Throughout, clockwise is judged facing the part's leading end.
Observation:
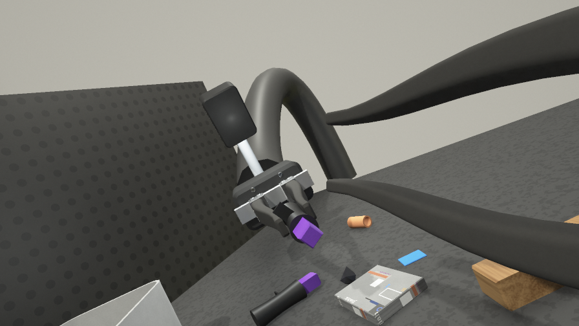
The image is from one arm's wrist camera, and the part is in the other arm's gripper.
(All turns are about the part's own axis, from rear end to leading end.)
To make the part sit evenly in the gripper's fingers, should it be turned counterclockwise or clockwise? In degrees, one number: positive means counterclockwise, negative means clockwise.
-26.0
